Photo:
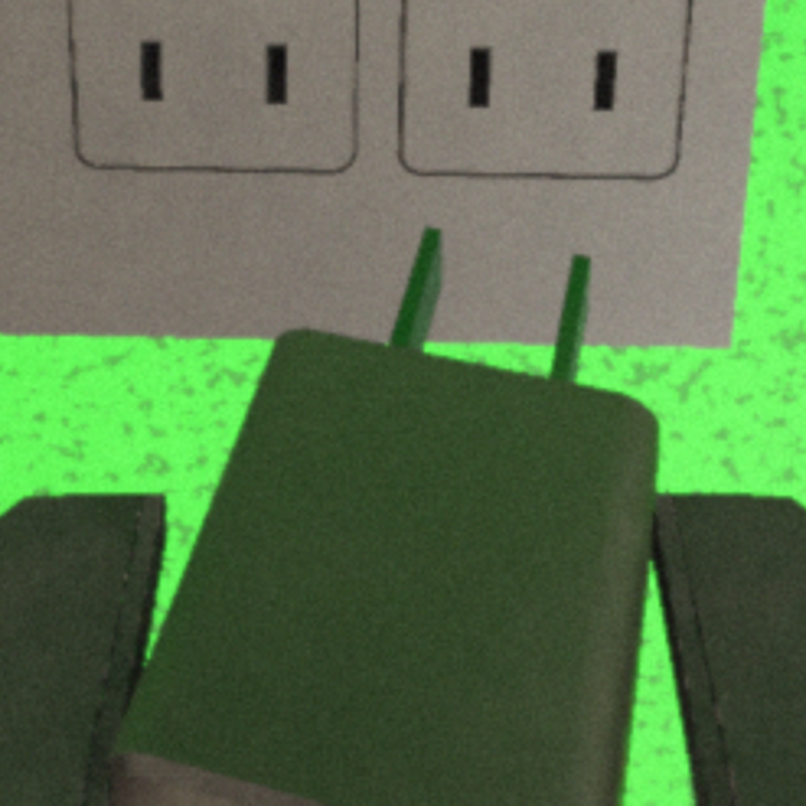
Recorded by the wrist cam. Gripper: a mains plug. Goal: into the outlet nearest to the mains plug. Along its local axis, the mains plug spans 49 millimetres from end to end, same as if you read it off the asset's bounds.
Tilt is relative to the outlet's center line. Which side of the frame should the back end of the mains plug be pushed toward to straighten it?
Right
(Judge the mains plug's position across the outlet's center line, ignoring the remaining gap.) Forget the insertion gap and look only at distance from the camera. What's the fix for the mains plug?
Move it toward the camera.
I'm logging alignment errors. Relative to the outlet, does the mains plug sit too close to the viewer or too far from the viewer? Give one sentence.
It sits too far from the viewer.
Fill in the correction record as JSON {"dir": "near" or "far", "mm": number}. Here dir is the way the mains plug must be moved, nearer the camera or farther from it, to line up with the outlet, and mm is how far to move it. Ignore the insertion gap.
{"dir": "near", "mm": 0.9}
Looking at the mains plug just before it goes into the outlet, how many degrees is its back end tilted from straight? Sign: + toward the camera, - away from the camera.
-7°
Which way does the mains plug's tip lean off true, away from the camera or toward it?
Toward
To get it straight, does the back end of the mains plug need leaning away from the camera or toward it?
Toward the camera
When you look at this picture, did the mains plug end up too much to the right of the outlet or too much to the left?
left
